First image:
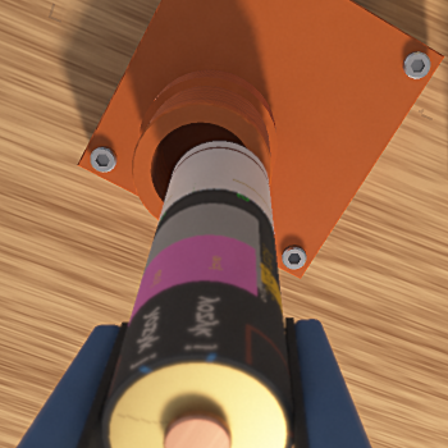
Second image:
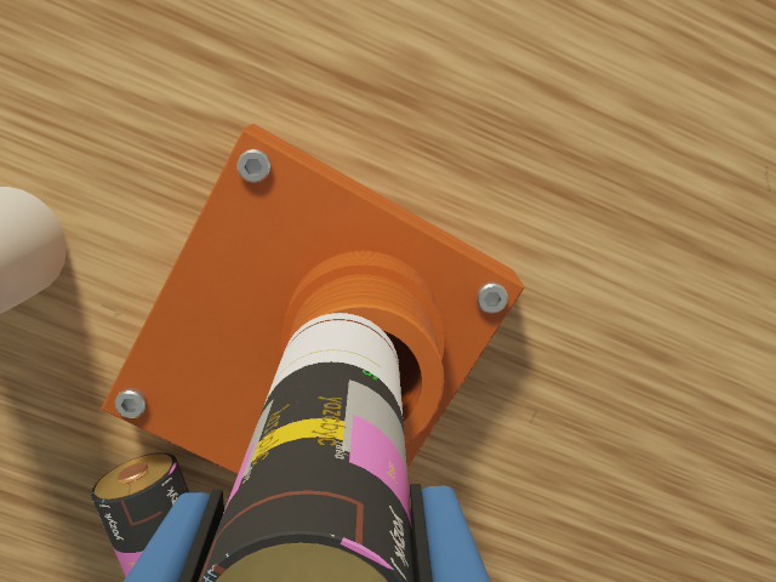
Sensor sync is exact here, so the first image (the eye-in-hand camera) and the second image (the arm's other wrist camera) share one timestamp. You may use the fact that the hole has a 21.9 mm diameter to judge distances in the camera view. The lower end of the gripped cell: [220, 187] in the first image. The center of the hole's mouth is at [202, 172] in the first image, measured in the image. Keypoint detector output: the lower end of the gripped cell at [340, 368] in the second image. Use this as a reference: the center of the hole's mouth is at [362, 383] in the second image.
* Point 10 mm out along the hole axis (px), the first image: [198, 187]
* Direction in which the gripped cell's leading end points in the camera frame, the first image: [-0.04, -0.34, 0.94]
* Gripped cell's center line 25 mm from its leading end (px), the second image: [332, 426]
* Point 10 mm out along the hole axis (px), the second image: [361, 407]
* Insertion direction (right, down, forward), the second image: [-0.03, -0.29, 0.96]
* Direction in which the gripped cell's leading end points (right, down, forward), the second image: [-0.01, -0.24, 0.97]
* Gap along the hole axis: 0.1 cm
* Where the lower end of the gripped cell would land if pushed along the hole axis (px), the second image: [340, 367]
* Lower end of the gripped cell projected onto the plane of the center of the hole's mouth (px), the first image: [220, 186]

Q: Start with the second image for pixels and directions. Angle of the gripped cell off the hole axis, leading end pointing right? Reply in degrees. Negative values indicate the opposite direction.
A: 1

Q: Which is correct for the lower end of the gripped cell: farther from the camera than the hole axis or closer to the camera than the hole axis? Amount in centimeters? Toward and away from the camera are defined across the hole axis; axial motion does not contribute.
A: 0.3 cm closer

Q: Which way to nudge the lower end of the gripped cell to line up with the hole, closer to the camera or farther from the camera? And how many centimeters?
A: 0.3 cm farther

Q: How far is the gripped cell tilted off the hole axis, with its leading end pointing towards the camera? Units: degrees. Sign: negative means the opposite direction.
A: -3

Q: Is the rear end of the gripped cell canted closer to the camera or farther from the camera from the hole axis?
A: Closer

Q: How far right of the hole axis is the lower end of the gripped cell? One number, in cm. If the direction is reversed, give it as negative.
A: -0.4
